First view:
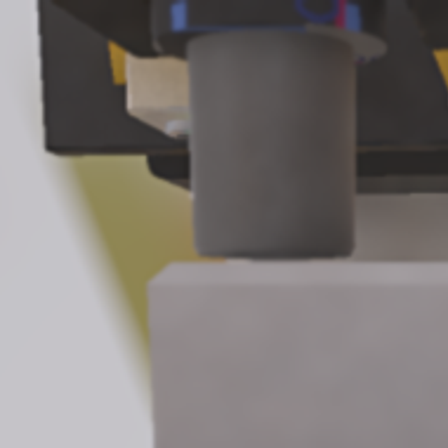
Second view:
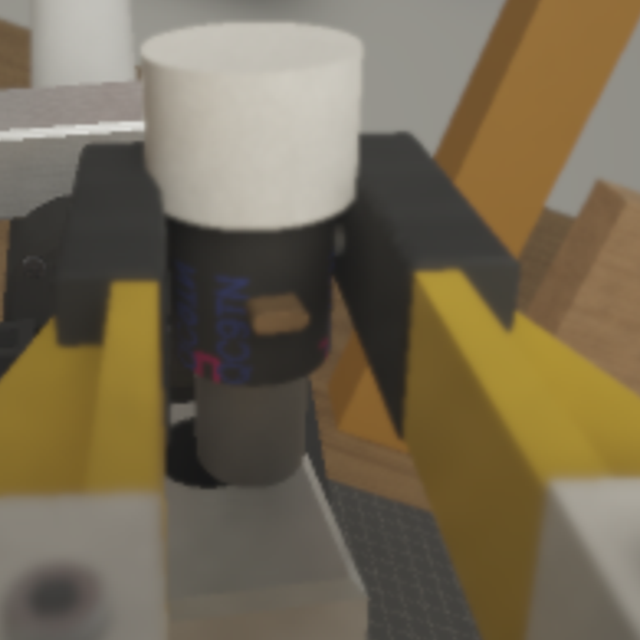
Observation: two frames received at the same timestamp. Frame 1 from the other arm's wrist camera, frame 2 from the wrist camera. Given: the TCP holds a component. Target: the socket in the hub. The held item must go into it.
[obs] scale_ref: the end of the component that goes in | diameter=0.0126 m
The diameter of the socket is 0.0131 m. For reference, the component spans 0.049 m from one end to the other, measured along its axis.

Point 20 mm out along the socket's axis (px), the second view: (204, 303)
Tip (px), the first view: (274, 255)
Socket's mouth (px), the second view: (207, 450)
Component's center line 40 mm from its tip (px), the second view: (249, 128)
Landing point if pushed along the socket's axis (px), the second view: (250, 462)

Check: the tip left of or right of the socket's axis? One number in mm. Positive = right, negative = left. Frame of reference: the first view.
-4.3
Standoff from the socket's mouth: 1.3 mm
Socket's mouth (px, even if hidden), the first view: (331, 270)

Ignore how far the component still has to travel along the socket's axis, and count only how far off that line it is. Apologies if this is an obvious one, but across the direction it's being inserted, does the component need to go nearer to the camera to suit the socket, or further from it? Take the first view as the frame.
nearer

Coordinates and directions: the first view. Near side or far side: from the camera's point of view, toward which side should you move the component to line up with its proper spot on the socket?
Near side
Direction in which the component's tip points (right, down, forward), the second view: [0.04, 0.93, 0.37]
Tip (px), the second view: (250, 453)
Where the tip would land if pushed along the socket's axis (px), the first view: (275, 273)

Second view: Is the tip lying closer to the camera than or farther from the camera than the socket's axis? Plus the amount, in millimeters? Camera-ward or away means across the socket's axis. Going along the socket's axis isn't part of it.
Closer, 2.3 mm

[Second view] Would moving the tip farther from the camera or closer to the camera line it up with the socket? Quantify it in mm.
Farther, 2.3 mm
